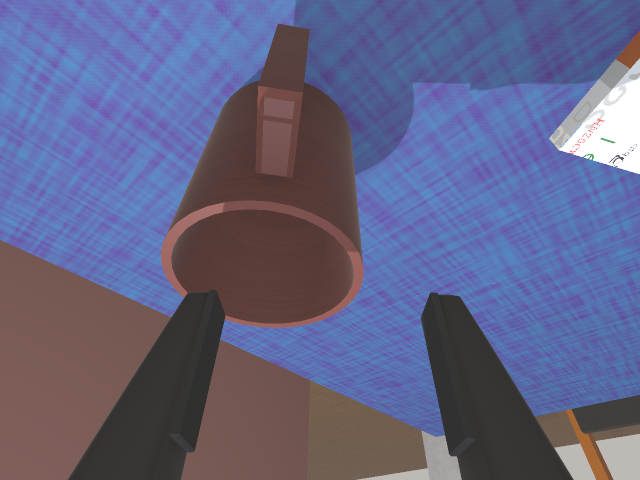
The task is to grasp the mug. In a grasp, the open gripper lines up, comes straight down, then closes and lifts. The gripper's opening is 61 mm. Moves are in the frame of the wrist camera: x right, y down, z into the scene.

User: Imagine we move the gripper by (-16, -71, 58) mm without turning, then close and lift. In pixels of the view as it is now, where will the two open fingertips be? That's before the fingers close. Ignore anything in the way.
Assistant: (221, 128) and (352, 128)

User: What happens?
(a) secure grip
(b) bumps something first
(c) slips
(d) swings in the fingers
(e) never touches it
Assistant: b
